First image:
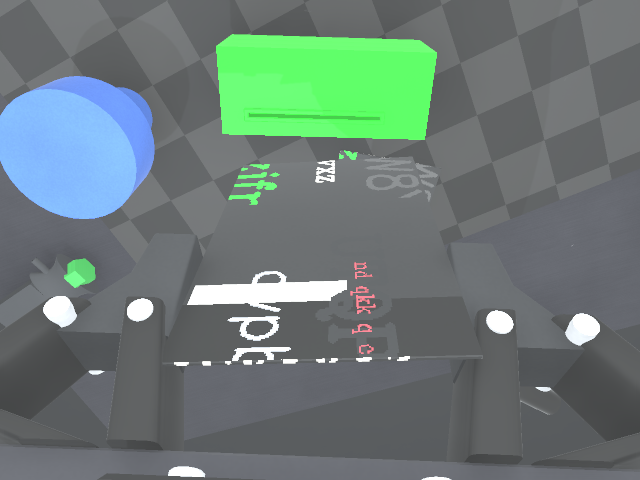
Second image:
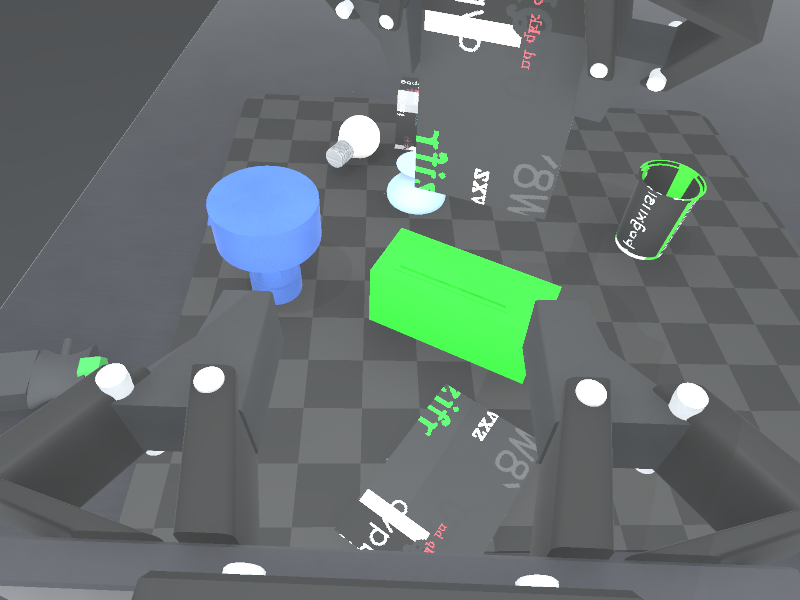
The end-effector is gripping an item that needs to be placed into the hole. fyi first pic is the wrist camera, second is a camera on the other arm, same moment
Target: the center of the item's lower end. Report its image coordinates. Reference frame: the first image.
(327, 161)
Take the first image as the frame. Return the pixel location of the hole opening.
(314, 117)
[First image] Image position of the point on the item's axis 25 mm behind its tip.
(325, 196)
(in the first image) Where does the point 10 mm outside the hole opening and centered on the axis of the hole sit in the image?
(314, 124)
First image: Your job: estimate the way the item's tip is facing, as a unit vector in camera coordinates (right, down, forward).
[0.03, -0.52, 0.85]
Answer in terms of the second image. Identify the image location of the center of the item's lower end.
(478, 202)
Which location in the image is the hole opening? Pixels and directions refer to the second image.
(451, 285)
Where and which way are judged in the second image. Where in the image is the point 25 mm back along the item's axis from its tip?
(486, 150)
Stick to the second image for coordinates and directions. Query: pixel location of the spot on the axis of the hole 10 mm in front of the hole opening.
(454, 270)
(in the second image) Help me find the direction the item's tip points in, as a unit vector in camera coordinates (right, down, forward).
[-0.02, 0.64, 0.76]
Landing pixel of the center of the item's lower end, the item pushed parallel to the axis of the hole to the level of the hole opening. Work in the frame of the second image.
(460, 288)
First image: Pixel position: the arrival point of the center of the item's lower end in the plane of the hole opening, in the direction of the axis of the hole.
(325, 117)
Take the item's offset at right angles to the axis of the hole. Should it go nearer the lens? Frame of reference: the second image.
No
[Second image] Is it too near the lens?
Yes
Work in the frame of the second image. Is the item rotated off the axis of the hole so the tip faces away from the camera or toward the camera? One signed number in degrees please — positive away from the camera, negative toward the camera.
1
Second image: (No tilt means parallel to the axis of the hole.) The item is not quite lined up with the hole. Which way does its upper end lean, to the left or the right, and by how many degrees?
To the left, 2°
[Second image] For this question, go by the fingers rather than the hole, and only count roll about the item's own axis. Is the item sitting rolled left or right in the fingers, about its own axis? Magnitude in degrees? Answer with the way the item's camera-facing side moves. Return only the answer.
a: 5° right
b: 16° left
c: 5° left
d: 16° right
a
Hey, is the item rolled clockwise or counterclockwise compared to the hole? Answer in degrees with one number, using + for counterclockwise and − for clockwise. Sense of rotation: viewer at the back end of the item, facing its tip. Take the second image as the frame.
5
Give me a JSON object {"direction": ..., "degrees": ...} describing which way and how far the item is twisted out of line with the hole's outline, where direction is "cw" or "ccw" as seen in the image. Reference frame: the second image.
{"direction": "ccw", "degrees": 5}
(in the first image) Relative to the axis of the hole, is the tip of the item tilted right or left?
Right
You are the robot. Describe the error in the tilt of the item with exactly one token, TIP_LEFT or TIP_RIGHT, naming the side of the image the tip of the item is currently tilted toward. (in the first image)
TIP_RIGHT
